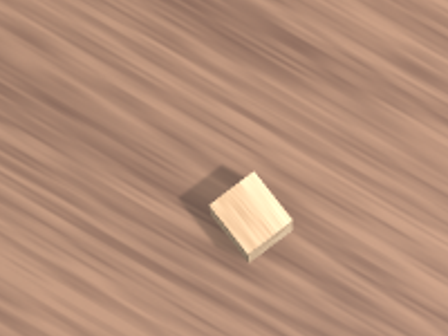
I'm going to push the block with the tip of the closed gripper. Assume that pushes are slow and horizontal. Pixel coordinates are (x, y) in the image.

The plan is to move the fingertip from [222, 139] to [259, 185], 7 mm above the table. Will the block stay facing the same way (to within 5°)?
No
